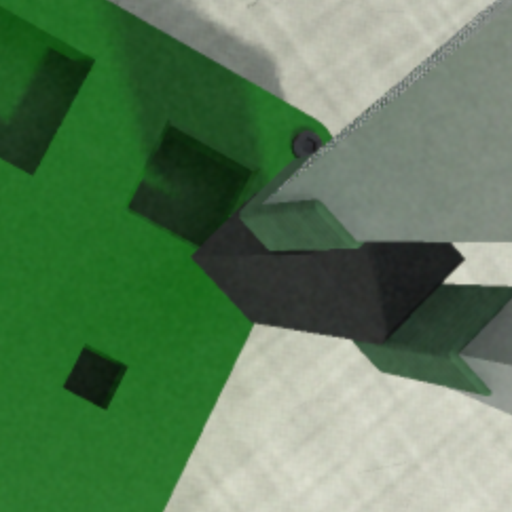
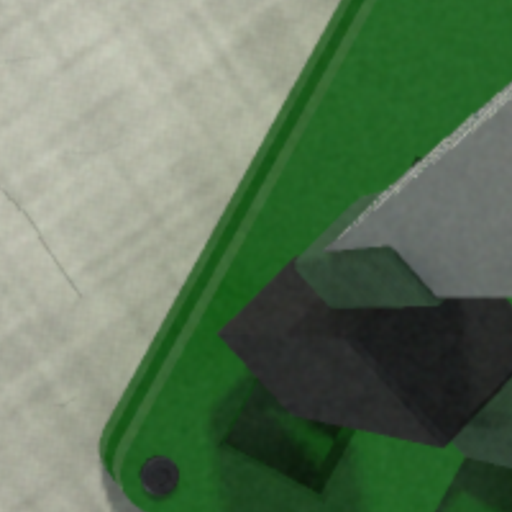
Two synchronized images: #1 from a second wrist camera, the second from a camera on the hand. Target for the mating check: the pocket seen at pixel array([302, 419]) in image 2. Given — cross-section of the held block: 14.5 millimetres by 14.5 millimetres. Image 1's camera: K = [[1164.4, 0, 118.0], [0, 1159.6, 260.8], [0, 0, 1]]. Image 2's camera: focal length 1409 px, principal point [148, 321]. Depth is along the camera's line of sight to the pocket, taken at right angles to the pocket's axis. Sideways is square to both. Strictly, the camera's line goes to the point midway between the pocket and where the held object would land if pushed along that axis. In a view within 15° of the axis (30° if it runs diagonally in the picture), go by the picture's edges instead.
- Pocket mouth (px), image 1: [192, 188]
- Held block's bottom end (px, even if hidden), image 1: [251, 258]
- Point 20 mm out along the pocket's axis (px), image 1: [225, 166]
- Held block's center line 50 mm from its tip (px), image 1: [384, 256]
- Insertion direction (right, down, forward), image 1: [-0.20, 0.11, 0.97]
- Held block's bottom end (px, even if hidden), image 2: [291, 335]
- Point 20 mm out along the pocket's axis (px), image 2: [349, 447]
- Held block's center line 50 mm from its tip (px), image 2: [446, 340]
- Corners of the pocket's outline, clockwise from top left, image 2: [282, 341], [377, 395], [322, 496], [225, 443]
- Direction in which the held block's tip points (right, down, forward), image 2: [-0.19, 0.00, 0.98]
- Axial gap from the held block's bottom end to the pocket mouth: 13 mm
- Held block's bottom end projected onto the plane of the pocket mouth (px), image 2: [264, 324]
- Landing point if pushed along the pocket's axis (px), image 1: [228, 266]

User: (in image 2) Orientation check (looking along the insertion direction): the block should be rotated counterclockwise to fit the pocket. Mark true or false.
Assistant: True

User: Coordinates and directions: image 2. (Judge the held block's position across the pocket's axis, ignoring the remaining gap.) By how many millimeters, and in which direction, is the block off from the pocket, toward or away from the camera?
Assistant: 11 mm toward the camera

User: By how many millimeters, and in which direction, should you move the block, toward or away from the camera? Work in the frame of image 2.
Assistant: 11 mm away from the camera

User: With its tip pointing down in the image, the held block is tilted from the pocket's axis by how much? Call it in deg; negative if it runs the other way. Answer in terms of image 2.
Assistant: 6

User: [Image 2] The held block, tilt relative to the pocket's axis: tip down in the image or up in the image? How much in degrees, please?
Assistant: Down, 6°
